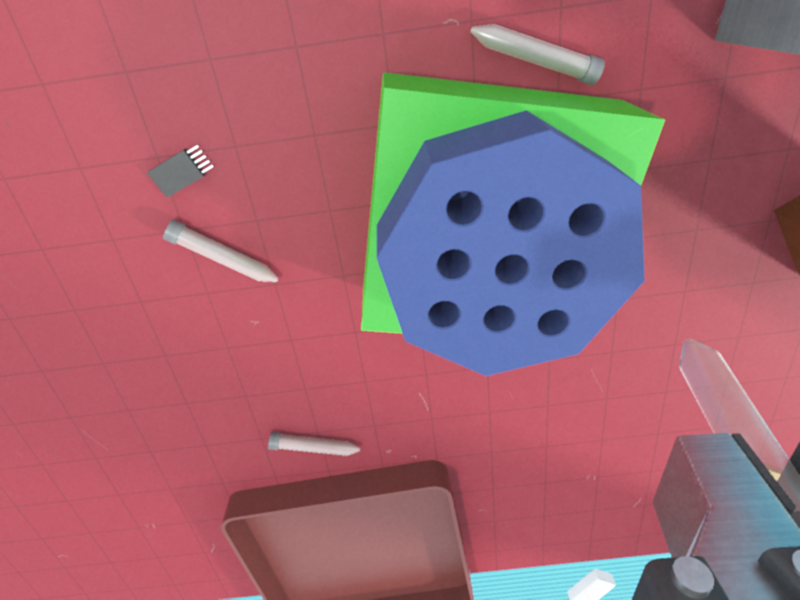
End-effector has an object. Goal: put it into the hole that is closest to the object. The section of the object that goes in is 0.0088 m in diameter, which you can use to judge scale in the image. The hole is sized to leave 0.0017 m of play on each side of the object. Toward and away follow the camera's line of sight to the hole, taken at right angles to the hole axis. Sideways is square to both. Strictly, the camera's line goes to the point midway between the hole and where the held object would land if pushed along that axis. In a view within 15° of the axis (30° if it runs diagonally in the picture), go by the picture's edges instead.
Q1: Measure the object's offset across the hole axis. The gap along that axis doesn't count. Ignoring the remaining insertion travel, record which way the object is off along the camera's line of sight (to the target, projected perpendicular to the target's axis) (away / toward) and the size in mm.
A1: Away, 3 mm
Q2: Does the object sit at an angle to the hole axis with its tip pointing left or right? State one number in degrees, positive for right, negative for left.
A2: 7
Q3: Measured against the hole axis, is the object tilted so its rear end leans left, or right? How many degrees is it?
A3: 7 degrees left
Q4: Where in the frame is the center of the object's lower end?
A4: (688, 342)
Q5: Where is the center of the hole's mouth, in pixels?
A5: (586, 220)
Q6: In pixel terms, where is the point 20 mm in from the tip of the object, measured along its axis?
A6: (722, 399)
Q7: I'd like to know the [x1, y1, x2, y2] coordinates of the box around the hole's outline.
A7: [569, 203, 604, 236]
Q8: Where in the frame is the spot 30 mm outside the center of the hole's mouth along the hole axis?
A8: (621, 259)
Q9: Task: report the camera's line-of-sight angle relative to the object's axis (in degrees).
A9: 41
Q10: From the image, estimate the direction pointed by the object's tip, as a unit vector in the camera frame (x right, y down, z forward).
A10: [0.13, -0.52, 0.84]
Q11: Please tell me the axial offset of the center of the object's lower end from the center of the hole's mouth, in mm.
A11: 68
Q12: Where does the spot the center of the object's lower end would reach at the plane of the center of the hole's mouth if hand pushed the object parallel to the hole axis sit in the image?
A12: (588, 227)
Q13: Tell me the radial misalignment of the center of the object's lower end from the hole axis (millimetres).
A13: 3
